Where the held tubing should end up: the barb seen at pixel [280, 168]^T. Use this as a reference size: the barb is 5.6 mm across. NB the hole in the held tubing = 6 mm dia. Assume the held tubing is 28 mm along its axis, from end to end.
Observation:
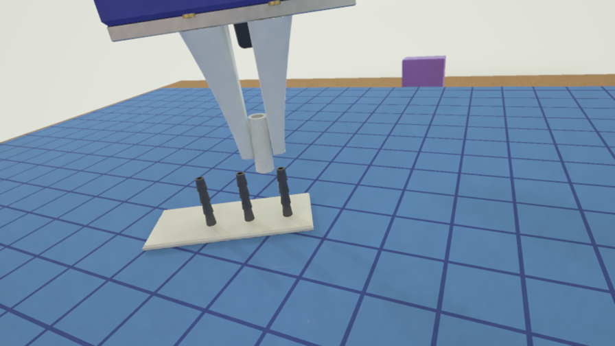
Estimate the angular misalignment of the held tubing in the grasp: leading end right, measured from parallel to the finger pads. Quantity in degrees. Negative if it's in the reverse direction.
-3

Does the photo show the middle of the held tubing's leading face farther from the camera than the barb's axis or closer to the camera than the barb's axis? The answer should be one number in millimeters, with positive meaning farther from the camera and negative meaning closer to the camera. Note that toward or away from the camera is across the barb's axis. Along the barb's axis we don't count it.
-2.0

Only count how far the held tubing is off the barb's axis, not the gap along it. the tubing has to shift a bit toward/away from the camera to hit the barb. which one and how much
away, 2.0 mm

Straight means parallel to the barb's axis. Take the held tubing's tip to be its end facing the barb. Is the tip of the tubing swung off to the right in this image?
No.

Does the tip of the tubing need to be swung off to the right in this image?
Yes.

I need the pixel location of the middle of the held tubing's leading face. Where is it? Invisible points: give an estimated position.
(265,169)

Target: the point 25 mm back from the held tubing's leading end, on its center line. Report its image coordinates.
(258,122)

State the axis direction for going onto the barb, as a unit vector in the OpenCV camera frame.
[0.11, 0.89, 0.44]

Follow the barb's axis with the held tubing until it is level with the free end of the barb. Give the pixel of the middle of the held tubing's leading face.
(265,172)

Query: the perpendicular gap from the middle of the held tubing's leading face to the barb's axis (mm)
8.1 mm
